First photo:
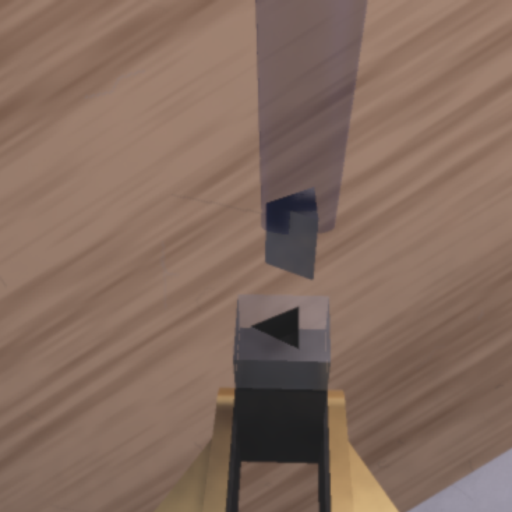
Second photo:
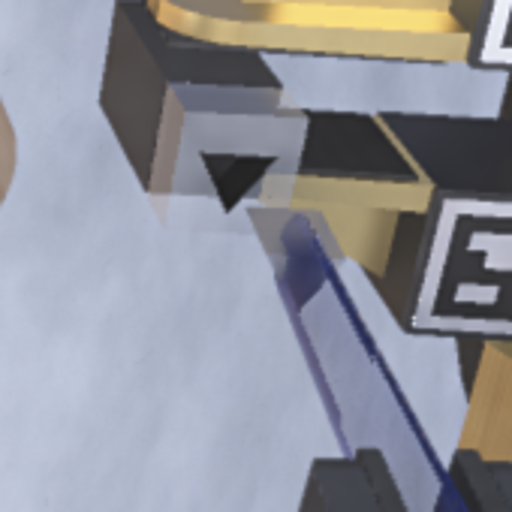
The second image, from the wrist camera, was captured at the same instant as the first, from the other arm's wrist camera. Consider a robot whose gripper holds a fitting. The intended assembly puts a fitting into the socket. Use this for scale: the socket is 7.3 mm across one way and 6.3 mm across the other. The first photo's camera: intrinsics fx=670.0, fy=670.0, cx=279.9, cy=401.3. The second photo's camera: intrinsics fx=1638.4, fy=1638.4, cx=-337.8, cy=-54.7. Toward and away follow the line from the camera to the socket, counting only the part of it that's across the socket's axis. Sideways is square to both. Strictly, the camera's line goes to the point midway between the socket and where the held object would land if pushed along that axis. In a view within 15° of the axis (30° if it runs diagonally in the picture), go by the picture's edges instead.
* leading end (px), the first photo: (296, 263)
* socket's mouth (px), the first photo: (282, 326)
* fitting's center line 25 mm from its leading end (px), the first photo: (309, 33)
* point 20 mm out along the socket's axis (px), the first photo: (285, 201)
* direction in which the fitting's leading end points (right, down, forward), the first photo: [-0.03, 0.64, 0.76]
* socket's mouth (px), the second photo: (235, 175)
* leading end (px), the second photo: (279, 225)
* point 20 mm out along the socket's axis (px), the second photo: (313, 298)
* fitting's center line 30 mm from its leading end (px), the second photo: (382, 447)
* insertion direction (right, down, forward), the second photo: [0.02, -0.36, 0.93]
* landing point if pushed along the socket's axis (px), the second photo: (238, 161)
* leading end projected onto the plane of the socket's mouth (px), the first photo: (293, 327)

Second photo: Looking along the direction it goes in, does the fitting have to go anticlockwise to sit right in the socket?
No

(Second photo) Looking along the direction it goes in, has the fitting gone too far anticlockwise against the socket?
Yes

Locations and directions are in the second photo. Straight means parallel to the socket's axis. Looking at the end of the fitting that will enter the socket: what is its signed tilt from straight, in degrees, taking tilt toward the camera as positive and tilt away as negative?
-4°

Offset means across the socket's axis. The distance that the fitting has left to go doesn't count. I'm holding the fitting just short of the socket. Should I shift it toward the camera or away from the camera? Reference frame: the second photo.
I should shift it away from the camera.

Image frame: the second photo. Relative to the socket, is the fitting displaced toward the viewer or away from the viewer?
Toward the viewer

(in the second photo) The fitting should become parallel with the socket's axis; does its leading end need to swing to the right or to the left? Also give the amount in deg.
left, 4°

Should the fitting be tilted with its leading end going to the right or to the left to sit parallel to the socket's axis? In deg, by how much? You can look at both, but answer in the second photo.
left, 4°
